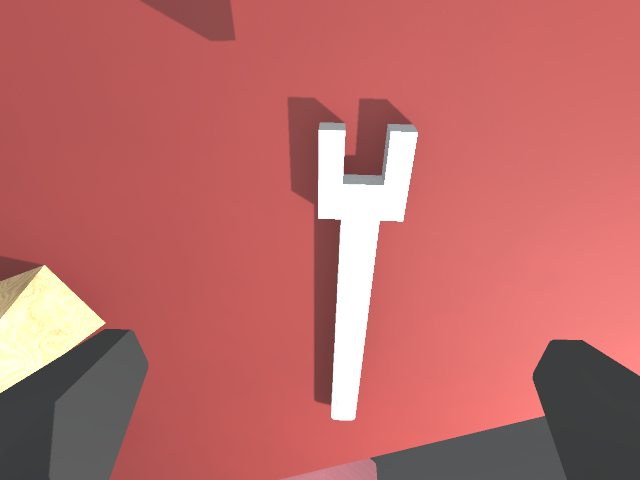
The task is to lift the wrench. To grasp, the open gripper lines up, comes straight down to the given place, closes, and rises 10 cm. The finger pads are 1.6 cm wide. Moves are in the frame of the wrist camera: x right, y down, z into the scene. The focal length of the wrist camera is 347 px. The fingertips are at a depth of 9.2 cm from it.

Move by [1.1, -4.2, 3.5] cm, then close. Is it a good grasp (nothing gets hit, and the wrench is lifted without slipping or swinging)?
No

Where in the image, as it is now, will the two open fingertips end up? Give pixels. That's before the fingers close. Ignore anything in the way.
[219, 207] and [509, 208]

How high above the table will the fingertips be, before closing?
1.9 cm
